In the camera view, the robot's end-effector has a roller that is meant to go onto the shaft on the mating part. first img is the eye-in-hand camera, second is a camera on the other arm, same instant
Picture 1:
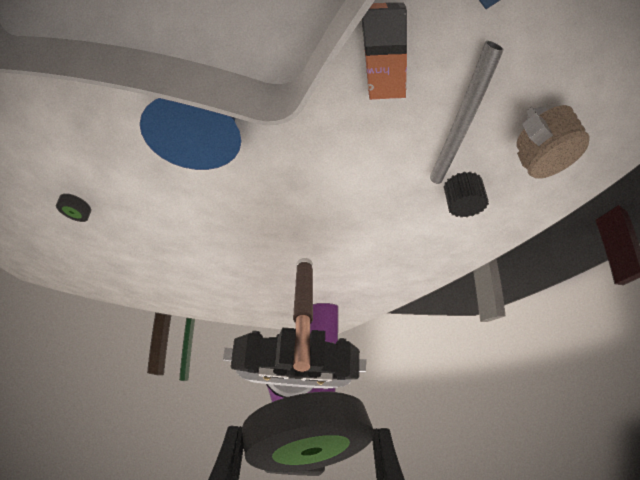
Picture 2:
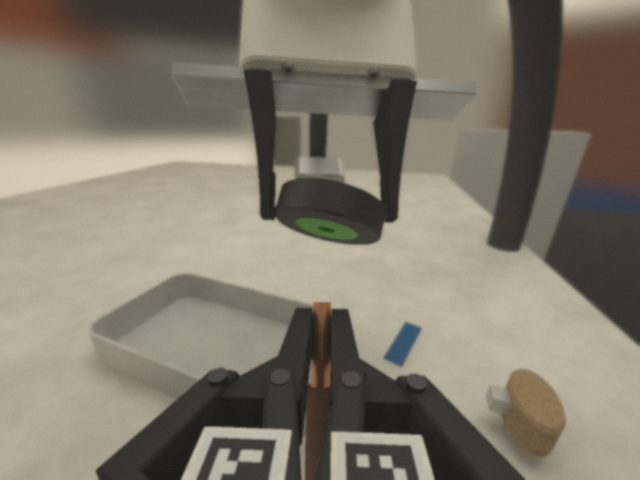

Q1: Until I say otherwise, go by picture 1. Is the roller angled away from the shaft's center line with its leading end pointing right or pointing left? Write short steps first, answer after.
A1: Leading end at (304, 423)
10 mm back along its center line: (310, 448)
If it were straight, that would be at (304, 449)
The difference has a component of 6.5 px right
At about 3.14 px/mm, that's 6.5 / 3.14 = 2.1 mm
Its back end leans asin(2.1 / 10) = 12° that way, so its leading end points left
Final answer: Left
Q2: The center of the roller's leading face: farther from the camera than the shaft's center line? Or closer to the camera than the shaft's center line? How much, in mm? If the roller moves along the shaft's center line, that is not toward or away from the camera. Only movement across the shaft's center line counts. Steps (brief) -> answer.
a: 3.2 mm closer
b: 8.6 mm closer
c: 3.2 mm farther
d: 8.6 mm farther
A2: Picture 1: leading end at (304, 423), shaft at (301, 366)
Picture 2: leading end at (326, 229), shaft at (322, 302)
Let g be the gap along the axis, d the offset away from picture 1's camera, and s the offset to the right in picture 1
s ≈ 1.3 mm
In picture 1 it looks 20.1 mm out along the axis: 0.8 g + 0.6 d = 20.1
In picture 2 it looks 27.5 mm out along the axis: 1.0 g = 27.5
Solving: g = 27.5 mm, d = -3.2 mm
Final answer: a
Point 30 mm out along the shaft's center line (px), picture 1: (300, 432)
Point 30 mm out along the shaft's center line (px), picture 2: (323, 221)
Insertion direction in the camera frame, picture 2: [-0.02, 0.98, -0.20]
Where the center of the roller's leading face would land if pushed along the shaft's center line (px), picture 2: (325, 302)
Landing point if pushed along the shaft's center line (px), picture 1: (305, 362)
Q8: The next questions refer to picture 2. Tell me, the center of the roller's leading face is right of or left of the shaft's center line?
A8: Right
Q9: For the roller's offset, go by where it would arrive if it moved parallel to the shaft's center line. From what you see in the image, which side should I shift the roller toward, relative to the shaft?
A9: The left
